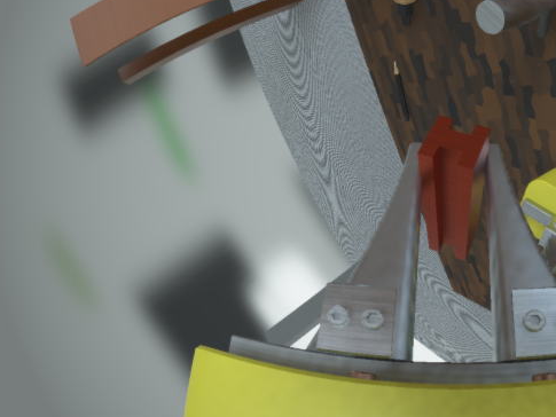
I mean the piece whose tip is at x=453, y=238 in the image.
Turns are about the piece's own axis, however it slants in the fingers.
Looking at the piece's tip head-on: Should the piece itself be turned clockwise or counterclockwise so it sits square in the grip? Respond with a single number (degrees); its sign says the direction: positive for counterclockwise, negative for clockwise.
-19.8
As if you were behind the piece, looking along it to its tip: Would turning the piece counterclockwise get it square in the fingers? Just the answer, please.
yes
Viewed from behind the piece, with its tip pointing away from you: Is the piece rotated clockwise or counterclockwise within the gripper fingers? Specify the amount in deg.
clockwise, 19.8°
